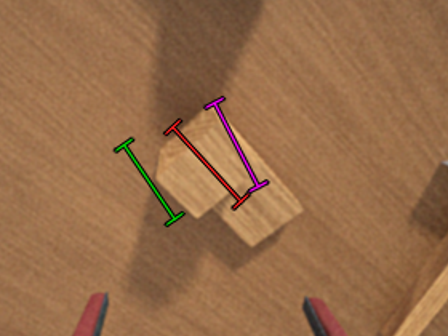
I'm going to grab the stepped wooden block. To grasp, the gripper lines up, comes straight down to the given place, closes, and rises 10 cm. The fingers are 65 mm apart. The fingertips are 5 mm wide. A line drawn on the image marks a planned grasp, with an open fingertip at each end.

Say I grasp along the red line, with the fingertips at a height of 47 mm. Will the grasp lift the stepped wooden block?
Yes.
